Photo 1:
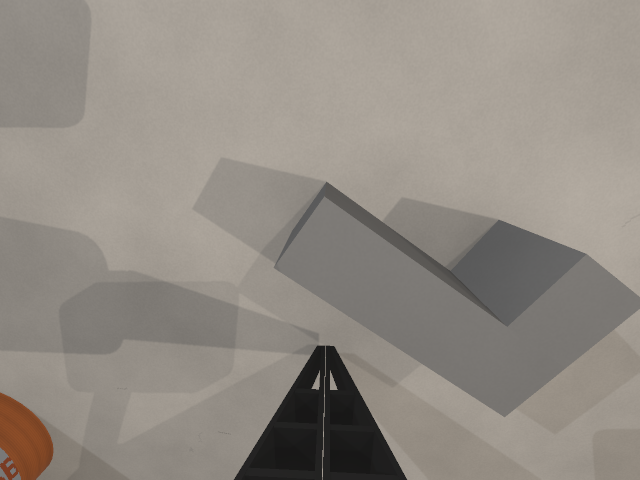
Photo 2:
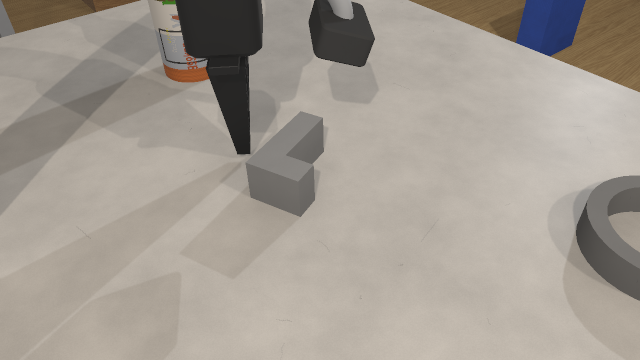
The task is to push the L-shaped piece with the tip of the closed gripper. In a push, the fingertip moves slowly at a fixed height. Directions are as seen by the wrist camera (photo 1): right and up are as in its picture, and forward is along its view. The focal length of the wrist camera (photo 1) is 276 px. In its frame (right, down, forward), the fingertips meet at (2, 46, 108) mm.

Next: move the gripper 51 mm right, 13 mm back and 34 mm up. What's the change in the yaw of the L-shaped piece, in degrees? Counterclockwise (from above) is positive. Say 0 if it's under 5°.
35

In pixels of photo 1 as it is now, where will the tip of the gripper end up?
(473, 275)

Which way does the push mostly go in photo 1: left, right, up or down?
right
